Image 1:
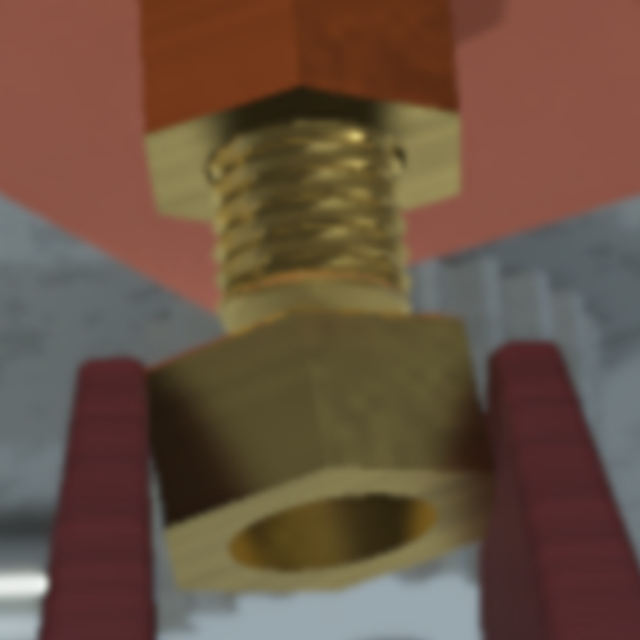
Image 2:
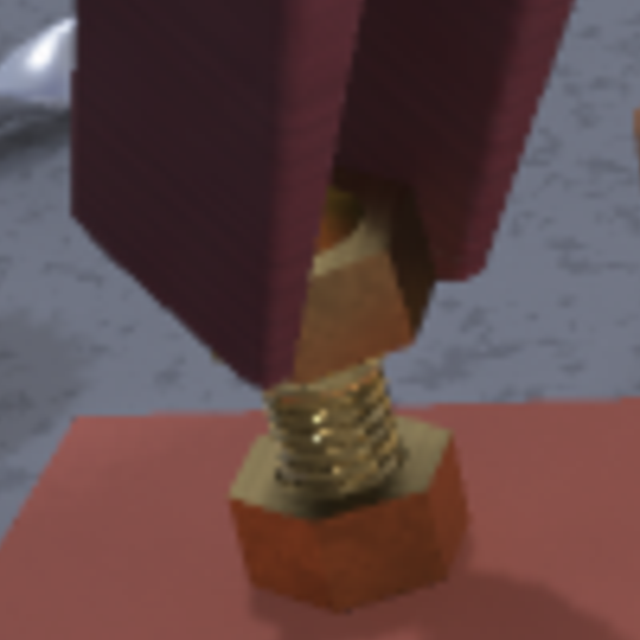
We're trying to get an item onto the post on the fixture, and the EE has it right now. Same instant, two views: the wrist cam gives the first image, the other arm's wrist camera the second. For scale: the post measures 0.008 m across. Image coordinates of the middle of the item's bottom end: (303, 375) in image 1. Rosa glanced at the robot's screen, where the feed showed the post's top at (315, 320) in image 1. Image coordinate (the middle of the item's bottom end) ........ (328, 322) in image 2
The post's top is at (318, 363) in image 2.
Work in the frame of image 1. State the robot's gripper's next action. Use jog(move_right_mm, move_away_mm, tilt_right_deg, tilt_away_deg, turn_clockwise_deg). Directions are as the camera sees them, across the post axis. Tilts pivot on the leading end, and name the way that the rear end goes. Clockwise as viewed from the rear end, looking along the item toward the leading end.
jog(0.6, 1.1, -6, 0, 0)
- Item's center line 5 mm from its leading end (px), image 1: (325, 490)
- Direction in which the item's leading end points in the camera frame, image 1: [-0.17, -0.89, 0.43]
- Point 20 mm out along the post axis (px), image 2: (247, 58)
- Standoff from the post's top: 2.8 mm
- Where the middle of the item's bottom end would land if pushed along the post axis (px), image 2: (337, 363)
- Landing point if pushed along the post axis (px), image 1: (299, 310)
